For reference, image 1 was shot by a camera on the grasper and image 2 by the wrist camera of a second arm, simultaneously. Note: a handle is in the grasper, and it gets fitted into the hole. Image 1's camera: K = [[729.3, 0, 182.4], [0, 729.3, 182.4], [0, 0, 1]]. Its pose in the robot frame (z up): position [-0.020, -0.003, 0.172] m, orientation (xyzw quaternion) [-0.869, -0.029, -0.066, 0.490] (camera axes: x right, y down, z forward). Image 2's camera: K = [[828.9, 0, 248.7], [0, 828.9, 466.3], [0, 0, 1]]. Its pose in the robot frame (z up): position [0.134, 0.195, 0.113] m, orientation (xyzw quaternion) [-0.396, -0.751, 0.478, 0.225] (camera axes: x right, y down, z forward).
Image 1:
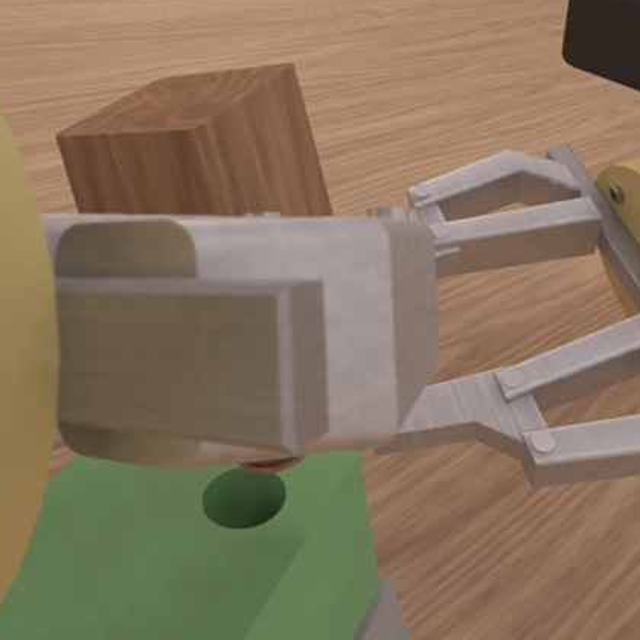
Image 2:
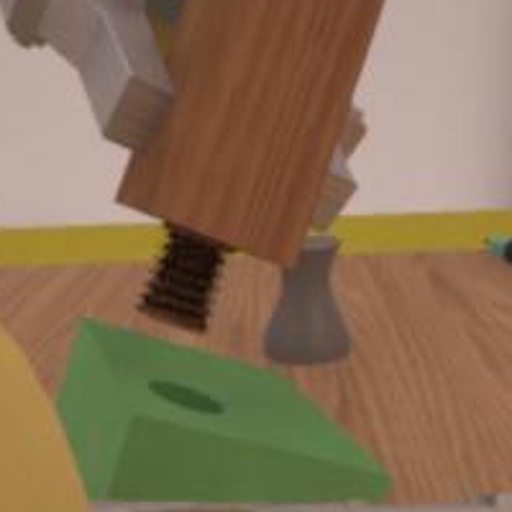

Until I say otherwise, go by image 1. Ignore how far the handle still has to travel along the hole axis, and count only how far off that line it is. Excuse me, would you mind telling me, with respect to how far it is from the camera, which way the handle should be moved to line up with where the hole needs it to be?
Farther from the camera

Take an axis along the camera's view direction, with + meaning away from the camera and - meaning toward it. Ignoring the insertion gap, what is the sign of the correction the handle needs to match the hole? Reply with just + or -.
+

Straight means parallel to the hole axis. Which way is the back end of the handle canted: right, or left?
It's canted left.

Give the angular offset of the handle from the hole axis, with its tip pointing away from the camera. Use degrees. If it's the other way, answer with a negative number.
2.1

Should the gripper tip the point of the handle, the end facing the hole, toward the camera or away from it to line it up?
Toward the camera
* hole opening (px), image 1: [243, 496]
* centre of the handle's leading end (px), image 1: [272, 444]
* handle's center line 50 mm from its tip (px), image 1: [203, 198]
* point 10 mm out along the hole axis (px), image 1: [234, 453]
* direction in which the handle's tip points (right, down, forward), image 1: [0.26, 0.91, 0.33]
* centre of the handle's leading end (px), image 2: [170, 322]
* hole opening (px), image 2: [187, 397]
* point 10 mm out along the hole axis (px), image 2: [202, 353]
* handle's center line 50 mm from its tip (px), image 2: [258, 68]
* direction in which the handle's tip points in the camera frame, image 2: [-0.35, 0.91, 0.22]
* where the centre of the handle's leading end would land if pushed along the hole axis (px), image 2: [148, 388]
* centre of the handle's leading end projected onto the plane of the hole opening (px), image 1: [284, 507]

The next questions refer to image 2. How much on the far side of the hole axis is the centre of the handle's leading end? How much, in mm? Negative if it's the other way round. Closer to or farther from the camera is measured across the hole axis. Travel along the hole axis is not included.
-3.3
